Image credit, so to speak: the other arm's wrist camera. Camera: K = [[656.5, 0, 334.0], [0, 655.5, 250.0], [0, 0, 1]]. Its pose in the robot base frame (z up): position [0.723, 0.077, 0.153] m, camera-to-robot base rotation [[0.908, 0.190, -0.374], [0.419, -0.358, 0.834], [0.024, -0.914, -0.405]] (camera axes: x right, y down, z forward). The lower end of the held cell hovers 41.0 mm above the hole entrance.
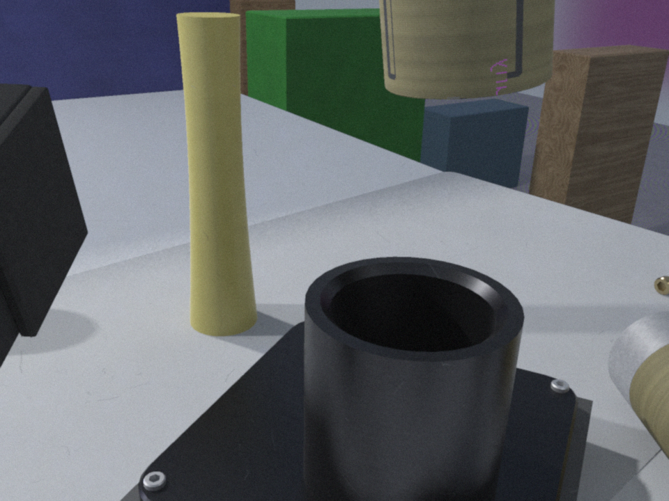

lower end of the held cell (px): (466, 80)
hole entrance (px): (412, 301)
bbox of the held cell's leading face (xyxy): [385, 64, 551, 100]
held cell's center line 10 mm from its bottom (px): (465, 29)
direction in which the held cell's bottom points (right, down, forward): [0.10, 0.90, 0.43]
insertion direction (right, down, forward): [-0.02, 0.91, 0.40]
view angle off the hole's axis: 62 deg
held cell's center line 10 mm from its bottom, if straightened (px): (471, 29)
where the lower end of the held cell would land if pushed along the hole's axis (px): (447, 263)
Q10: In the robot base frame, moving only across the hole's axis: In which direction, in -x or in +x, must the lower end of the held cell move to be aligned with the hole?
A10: -x
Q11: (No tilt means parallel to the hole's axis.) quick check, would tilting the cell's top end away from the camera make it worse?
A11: no
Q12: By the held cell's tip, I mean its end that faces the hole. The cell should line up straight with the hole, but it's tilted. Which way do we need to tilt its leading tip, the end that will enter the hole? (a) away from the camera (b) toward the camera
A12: b
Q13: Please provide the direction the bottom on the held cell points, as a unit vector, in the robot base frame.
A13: [0.10, 0.08, -0.99]
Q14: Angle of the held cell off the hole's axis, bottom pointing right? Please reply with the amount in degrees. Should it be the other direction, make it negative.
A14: 7
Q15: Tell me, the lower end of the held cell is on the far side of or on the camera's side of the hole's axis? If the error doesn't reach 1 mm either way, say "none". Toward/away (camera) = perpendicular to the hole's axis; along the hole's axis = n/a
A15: far side
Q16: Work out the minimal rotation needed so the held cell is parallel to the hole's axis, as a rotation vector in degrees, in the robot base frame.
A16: [-5, 6, 0]
